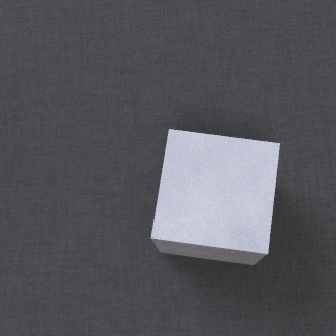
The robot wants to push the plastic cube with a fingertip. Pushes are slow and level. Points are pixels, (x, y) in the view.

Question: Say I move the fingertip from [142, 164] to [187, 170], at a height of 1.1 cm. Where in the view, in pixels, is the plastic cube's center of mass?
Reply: [214, 202]

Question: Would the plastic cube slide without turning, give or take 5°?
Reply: No
